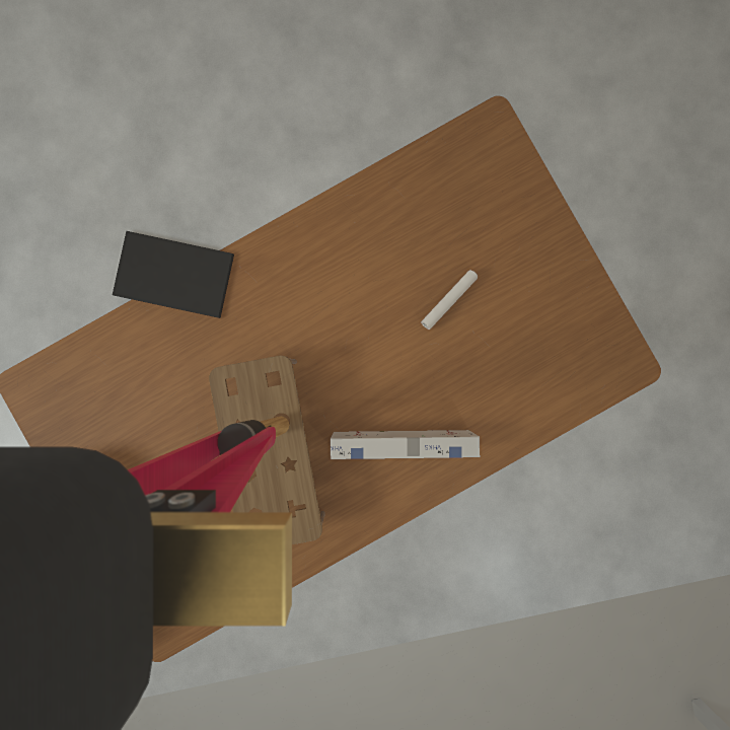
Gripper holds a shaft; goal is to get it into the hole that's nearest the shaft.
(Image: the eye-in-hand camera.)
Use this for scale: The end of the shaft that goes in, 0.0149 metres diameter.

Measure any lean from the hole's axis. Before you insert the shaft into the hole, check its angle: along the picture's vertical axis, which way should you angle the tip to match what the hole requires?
Up
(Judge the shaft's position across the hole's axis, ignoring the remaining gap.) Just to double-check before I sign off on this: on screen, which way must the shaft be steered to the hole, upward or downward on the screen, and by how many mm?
Upward, 3 mm
